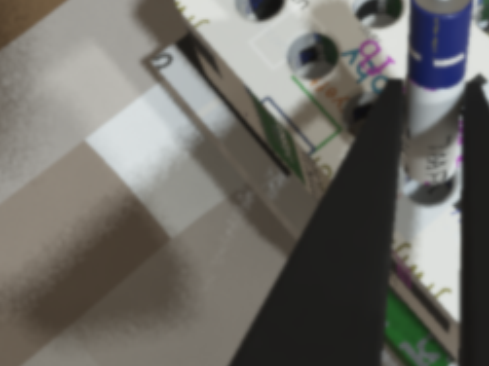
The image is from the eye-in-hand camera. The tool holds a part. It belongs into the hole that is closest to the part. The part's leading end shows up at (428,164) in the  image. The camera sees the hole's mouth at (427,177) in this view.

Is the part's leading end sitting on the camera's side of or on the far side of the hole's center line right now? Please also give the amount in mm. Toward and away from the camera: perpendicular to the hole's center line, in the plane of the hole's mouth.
0.1 mm to the far side
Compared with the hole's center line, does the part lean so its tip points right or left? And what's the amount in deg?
1° left
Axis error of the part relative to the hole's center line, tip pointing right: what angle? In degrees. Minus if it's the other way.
-1
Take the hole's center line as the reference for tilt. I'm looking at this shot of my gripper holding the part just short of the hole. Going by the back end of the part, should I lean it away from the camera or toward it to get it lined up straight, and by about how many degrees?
Toward the camera, 20°
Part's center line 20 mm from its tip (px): (434,94)
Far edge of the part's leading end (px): (429,144)
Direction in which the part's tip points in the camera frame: [-0.03, 0.67, 0.74]
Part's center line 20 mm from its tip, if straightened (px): (430,126)
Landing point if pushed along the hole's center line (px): (427,177)
